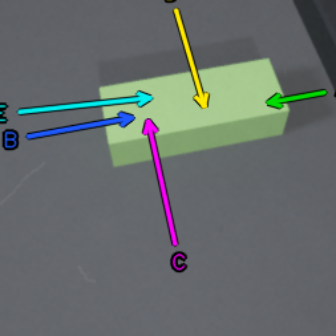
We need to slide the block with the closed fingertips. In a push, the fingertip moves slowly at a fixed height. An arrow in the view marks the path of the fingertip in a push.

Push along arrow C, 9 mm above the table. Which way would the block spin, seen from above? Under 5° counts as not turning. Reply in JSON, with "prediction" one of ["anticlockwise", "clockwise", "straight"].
{"prediction": "clockwise"}
